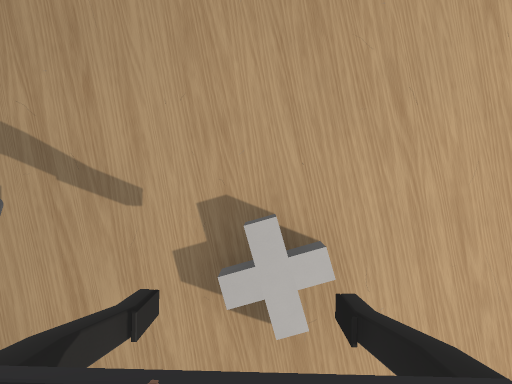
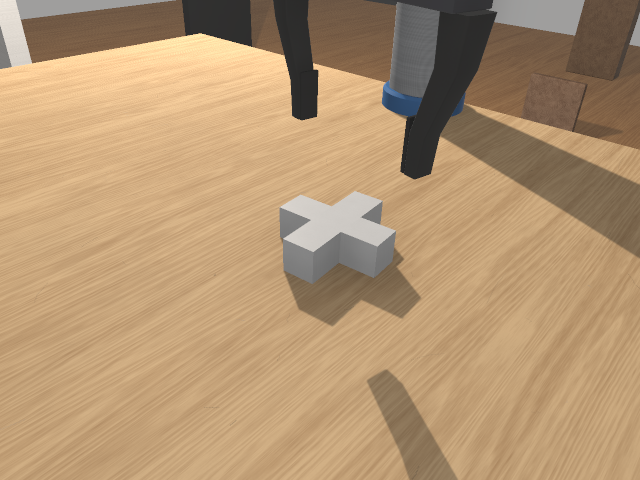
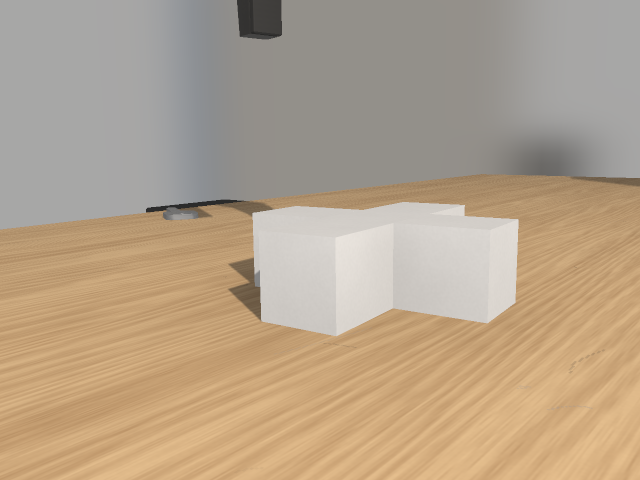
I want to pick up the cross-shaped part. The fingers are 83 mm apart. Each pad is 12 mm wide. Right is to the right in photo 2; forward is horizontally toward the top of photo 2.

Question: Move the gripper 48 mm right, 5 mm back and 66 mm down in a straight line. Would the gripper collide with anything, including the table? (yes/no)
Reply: yes
